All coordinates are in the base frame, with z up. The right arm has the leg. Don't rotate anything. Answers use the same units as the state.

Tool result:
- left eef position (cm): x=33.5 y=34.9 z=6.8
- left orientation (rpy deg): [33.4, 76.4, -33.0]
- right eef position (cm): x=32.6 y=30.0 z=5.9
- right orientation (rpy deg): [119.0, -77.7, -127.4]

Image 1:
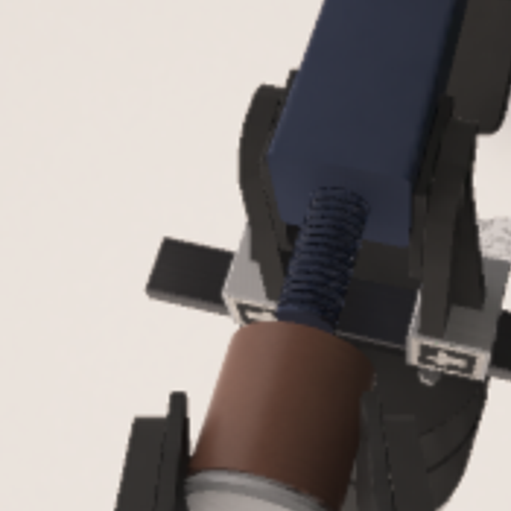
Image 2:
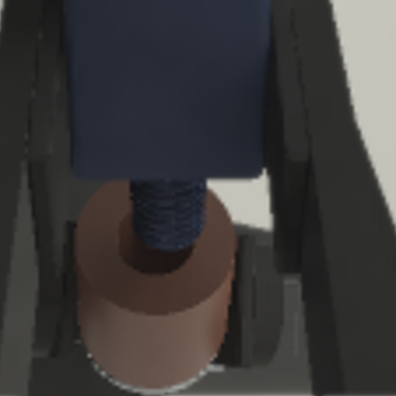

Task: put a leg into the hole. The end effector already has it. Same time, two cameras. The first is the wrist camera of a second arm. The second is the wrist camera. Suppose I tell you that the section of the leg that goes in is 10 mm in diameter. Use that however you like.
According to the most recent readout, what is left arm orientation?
[33.4, 76.4, -33.0]
